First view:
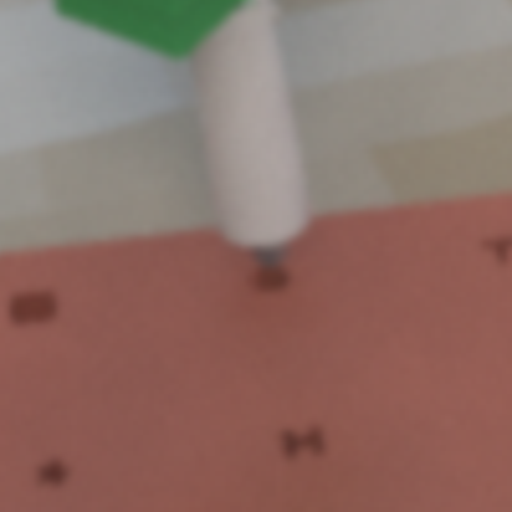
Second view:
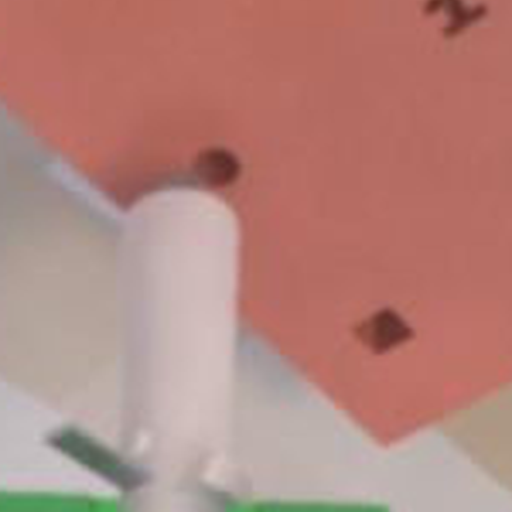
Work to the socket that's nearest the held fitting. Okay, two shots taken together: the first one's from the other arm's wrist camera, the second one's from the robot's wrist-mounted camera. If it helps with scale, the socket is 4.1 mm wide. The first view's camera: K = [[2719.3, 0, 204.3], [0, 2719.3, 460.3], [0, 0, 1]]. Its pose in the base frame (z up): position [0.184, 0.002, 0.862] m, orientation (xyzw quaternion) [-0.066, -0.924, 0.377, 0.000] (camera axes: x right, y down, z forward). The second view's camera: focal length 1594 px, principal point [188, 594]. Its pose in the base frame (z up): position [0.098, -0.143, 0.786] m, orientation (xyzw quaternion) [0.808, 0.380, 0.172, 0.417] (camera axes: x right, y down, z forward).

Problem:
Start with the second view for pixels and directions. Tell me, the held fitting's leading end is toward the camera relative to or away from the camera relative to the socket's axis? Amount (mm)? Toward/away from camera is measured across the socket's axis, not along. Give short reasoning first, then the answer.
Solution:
The second view: tip at [181, 184], socket at [215, 168]
The first view: tip at [271, 255], socket at [268, 279]
Let g be the gap along the axis, d the offset away from the second view's camera, and s the offset to the right in the second view
s ≈ -2.8 mm
In the second view it looks 1.4 mm out along the axis: 0.62 g + 0.78 d + 0.01 s = 1.4
In the first view it looks 0.4 mm across the axis (right is positive): -0.8 d - 0.6 s = 0.4
Solving: g = 0.3 mm, d = 1.6 mm
Answer: Away, 1.6 mm

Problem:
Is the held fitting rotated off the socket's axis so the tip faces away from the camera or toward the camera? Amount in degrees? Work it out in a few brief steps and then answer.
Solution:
If it were straight, the held fitting would be seen about 39° from end-on
It's seen about 46° from end-on
Its rear end leans 46 - 39 = 7° away from the camera, so its tip points toward the camera
Answer: Toward, 7°
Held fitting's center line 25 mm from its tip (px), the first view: [233, 52]
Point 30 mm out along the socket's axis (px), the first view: [258, 37]
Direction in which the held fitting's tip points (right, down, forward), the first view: [0.16, 0.72, 0.68]
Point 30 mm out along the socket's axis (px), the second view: [203, 440]
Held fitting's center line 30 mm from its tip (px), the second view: [174, 485]
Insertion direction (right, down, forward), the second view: [0.04, -0.80, 0.59]
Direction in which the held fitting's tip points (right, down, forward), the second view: [0.01, -0.87, 0.50]
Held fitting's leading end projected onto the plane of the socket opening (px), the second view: [181, 181]
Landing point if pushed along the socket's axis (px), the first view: [271, 258]

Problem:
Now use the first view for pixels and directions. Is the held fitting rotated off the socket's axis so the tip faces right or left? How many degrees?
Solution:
Right, 6°

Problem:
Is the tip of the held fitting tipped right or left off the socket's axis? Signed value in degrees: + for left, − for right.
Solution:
-6

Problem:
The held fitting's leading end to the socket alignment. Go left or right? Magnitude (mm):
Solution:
Left, 0.4 mm
